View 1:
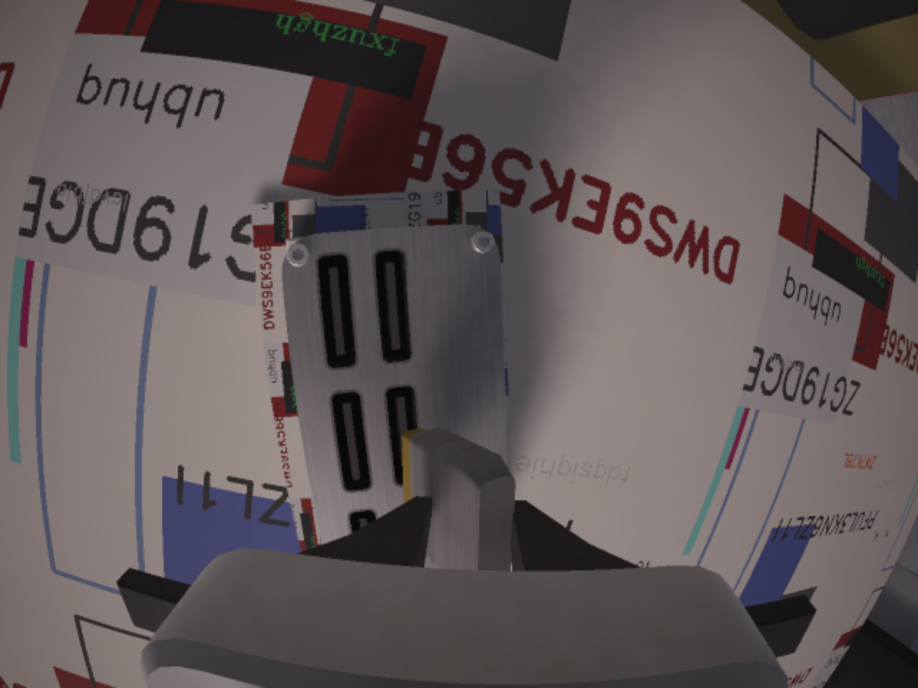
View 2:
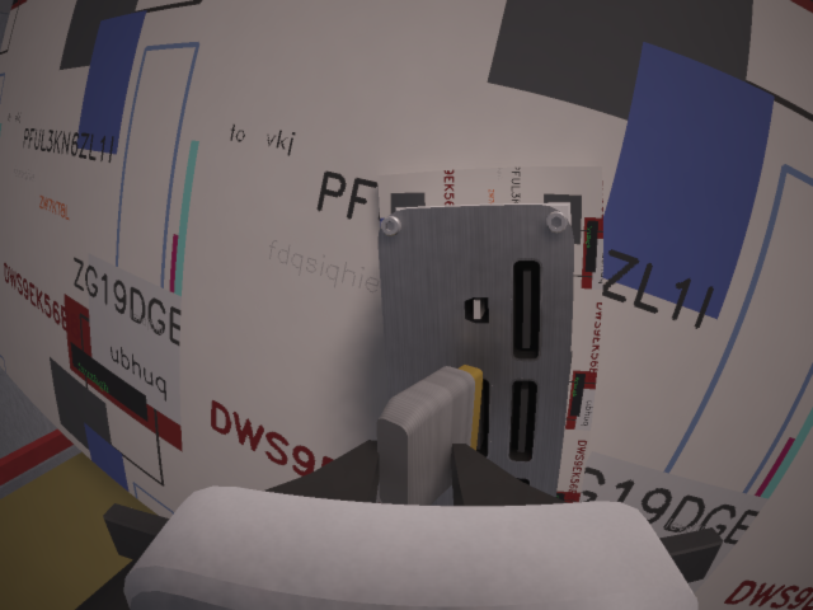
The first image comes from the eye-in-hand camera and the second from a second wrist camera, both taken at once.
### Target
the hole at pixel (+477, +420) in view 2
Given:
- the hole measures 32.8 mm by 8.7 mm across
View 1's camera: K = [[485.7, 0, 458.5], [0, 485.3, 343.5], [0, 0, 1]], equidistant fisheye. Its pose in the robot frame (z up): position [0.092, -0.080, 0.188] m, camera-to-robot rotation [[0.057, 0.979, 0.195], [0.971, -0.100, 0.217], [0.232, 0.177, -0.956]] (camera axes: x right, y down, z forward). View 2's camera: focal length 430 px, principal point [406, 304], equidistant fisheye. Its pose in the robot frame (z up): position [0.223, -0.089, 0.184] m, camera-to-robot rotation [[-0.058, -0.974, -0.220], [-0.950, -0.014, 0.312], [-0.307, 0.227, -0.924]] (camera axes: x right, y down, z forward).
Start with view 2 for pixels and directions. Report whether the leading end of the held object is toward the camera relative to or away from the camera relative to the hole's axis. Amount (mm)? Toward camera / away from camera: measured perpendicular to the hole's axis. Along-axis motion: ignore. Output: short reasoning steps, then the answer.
View 2: leading end at [469, 410], hole at [477, 420]
View 1: leading end at [414, 480], hole at [404, 437]
Let g be the gap along the axis, d the offset away from view 2's camera, and s the offset to the right in view 2
s ≈ -3.6 mm
In view 2 it looks -2.2 mm out along the axis: 0.49 g + 0.87 d + 0.02 s = -2.2
In view 1 it looks 13.2 mm out along the axis: 0.38 g - 0.8 d - 0.47 s = 13.2
Solving: g = 11.5 mm, d = -8.9 mm
So: Toward, 8.9 mm

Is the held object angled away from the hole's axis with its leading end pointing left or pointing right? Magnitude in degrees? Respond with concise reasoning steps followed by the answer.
Leading end at [469, 410]
30 mm back along its center line: [413, 454]
If it were straight, that would be at [449, 460]
The difference has a component of 36.1 px left
At about 3.67 px/mm, that's 36.1 / 3.67 = 9.8 mm
Its tail end leans asin(9.8 / 30) = 19° that way, so its leading end points right
So: Right, 19°

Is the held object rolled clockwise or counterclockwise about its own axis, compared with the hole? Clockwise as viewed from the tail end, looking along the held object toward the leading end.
Clockwise

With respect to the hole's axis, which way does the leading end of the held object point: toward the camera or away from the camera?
Toward
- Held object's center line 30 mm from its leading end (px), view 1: [473, 521]
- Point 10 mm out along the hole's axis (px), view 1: [408, 449]
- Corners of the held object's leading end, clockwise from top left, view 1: [401, 431], [425, 427], [427, 524], [404, 530]
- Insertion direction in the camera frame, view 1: [-0.23, -0.18, 0.96]
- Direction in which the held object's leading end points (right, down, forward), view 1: [-0.56, -0.11, 0.82]
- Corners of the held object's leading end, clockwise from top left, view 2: [461, 363], [483, 369], [476, 453], [456, 446]
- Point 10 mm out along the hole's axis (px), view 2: [472, 433]
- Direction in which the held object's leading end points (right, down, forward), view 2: [0.62, -0.22, 0.75]
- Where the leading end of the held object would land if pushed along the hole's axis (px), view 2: [475, 396]
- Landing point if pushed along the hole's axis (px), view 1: [409, 464]
